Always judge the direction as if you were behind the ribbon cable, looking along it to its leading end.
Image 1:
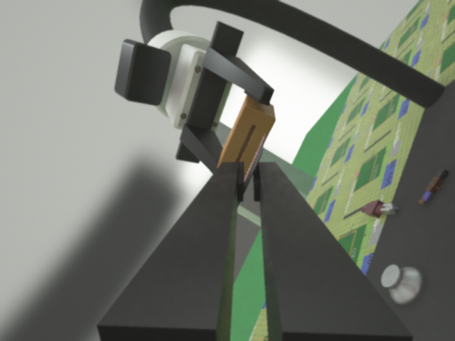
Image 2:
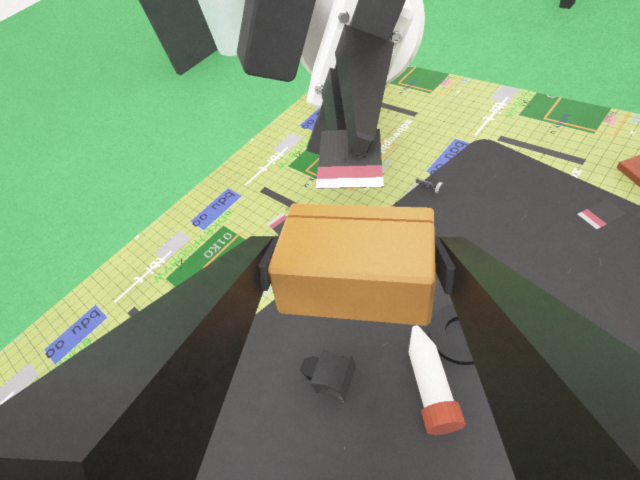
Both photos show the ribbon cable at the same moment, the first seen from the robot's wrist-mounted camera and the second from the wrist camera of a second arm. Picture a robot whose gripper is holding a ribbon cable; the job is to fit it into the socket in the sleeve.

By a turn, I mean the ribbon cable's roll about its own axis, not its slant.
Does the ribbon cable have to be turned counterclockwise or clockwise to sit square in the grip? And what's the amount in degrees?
Counterclockwise, 23°
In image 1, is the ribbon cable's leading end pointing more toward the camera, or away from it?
Away
